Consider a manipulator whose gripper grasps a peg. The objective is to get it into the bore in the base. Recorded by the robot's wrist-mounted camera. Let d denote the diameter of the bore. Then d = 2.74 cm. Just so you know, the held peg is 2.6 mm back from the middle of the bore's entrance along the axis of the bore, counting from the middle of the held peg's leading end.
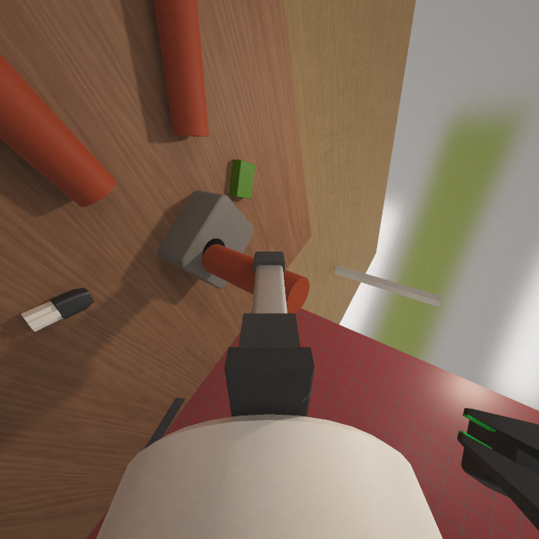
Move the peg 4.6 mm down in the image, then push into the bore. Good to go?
Not yet. That move goes the wrong way. Swing the peg's rear end 4 degrees farther from the camera, pivoting on its tip. Move the peg 4.6 mm up in the image. Then guide it straight in.
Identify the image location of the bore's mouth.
[214, 253]
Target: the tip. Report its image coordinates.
[214, 258]
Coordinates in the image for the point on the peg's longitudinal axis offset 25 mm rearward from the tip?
[233, 266]
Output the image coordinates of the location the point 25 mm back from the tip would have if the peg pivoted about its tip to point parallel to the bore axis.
[234, 266]
